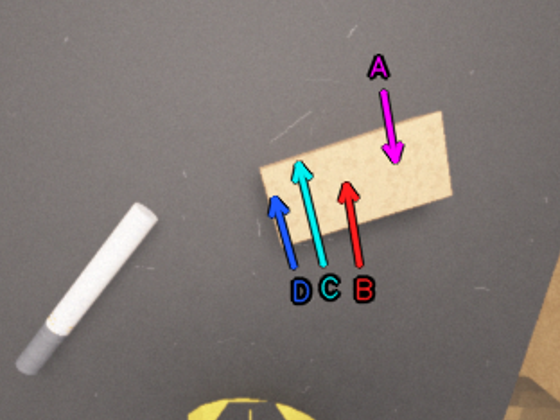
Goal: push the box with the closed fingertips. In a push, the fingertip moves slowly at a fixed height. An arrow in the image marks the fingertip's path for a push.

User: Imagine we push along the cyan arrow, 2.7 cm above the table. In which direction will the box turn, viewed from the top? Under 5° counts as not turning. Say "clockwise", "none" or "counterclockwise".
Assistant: clockwise
